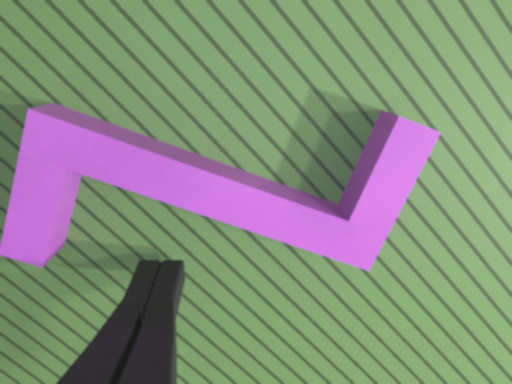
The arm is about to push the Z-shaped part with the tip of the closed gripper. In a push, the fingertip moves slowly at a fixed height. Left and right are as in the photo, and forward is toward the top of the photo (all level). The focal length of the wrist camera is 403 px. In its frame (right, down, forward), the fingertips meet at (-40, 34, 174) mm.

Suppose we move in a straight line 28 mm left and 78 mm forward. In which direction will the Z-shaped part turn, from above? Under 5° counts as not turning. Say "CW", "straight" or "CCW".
CW
